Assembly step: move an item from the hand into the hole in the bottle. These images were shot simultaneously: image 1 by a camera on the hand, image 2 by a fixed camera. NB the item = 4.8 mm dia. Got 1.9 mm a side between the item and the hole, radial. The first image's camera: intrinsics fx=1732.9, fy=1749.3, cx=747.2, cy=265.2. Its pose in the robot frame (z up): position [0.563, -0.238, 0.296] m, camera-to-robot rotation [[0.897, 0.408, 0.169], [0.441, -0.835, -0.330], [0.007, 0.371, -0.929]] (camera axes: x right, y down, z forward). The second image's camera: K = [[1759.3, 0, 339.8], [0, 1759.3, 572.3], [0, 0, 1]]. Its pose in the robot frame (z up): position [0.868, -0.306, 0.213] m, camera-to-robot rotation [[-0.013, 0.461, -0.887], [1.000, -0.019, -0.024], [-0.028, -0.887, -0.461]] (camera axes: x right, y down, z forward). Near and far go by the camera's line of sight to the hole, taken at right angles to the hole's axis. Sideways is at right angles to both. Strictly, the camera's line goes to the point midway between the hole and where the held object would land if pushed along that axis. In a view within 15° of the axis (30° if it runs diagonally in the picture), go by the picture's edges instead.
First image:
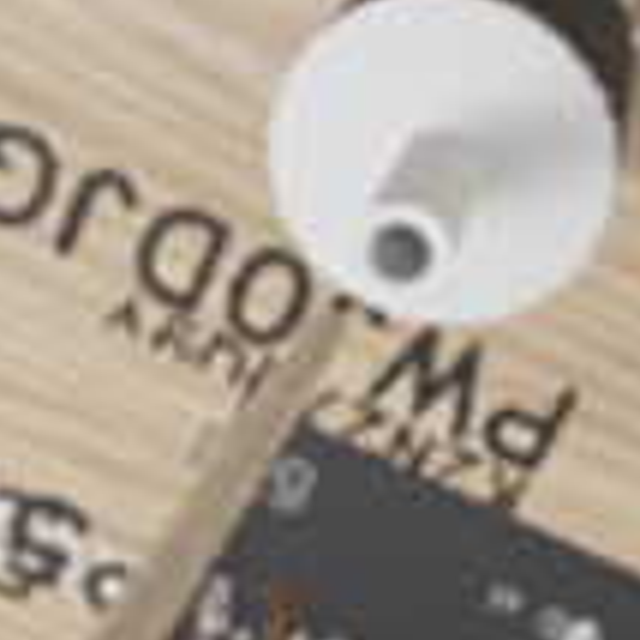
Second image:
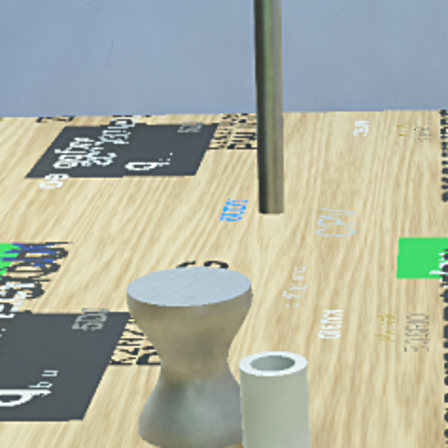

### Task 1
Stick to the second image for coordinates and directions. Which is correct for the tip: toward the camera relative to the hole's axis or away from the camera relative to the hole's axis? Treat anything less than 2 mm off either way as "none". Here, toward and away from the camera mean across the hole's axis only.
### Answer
Away

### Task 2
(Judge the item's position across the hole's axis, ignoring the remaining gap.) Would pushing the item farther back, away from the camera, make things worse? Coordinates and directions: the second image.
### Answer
Yes

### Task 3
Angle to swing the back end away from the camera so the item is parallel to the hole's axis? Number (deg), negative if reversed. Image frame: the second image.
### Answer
-2

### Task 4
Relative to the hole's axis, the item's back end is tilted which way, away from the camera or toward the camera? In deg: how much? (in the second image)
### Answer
Away, 2°

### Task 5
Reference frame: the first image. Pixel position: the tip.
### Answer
[326, 327]

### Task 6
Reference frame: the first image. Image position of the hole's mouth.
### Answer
[399, 253]

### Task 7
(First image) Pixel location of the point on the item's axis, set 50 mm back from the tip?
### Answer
[177, 558]

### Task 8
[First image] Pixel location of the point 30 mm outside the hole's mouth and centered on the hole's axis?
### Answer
[349, 355]

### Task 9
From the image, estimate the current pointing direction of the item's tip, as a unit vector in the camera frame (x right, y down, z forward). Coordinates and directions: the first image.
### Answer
[0.01, -0.34, 0.94]

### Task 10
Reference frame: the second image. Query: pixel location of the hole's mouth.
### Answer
[272, 363]

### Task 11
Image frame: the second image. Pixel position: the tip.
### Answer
[271, 211]

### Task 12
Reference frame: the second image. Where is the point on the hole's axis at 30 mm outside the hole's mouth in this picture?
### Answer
[265, 204]

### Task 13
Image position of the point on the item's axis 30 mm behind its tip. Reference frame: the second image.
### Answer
[267, 39]

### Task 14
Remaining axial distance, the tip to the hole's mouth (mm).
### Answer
27.8 mm

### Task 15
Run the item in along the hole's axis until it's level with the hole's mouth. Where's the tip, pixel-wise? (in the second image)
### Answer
[278, 356]

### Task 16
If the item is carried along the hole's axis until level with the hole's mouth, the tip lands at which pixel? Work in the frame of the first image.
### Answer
[376, 235]
